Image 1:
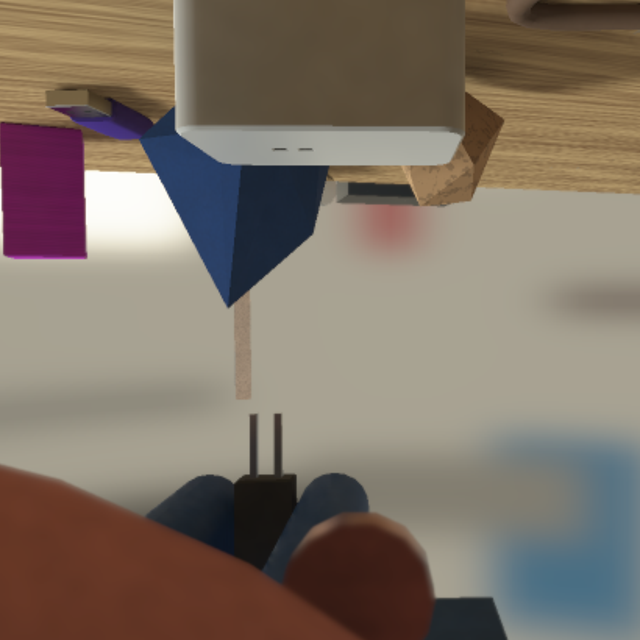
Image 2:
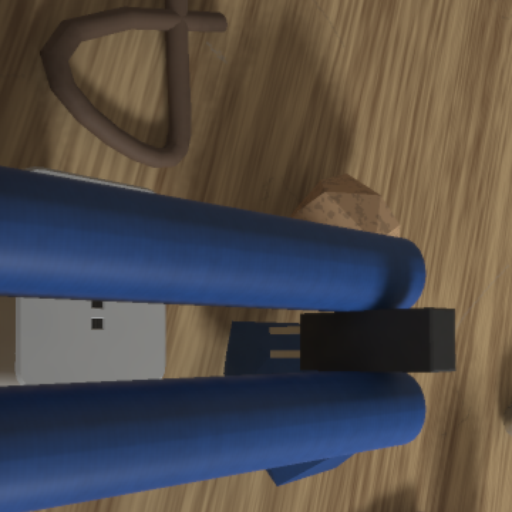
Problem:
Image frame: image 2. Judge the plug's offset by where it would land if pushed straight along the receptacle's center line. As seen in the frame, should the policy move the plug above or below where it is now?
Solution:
Above
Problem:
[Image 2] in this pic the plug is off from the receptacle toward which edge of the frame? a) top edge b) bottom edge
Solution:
b
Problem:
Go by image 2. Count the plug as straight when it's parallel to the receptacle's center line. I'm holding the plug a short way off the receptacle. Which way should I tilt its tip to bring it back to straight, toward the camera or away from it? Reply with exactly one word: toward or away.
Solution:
toward
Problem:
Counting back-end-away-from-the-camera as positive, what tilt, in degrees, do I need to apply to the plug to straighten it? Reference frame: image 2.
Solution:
6 degrees
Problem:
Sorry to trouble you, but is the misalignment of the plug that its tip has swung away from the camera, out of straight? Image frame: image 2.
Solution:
Yes
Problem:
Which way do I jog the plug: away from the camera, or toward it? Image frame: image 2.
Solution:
toward
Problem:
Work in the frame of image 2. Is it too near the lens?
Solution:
No
